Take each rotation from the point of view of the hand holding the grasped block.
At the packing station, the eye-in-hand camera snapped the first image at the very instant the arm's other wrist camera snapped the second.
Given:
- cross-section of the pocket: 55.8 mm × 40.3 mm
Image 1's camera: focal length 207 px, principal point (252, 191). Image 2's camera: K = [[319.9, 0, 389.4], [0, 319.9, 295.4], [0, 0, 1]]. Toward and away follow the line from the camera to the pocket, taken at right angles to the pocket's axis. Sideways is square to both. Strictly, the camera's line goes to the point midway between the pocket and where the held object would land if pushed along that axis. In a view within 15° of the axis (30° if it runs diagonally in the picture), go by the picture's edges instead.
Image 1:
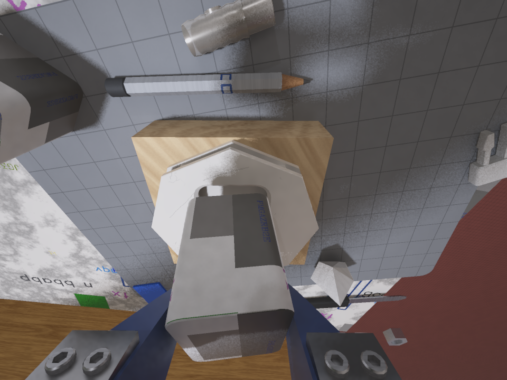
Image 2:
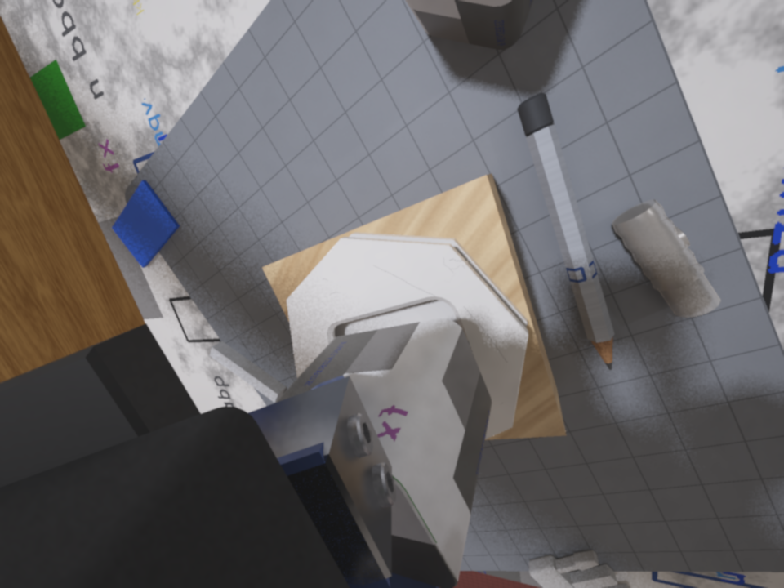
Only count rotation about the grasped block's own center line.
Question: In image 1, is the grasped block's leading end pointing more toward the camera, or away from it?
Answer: Away
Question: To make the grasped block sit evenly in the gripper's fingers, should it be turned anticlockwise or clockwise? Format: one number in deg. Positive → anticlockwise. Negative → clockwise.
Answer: 0
